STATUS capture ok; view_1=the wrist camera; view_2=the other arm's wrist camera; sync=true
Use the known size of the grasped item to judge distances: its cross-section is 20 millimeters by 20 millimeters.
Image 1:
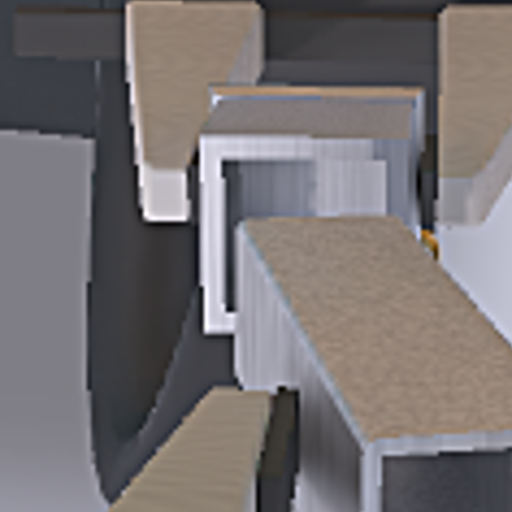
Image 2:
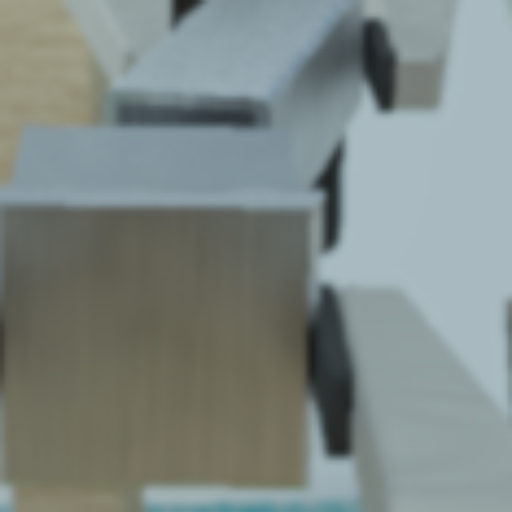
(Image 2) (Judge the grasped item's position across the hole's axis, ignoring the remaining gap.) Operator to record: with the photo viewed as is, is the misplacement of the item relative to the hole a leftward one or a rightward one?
Rightward
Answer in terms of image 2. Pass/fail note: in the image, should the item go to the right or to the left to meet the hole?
To the left
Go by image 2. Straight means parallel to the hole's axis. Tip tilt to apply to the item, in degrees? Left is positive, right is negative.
-16°
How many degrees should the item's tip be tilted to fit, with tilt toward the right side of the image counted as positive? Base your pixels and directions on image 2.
16°
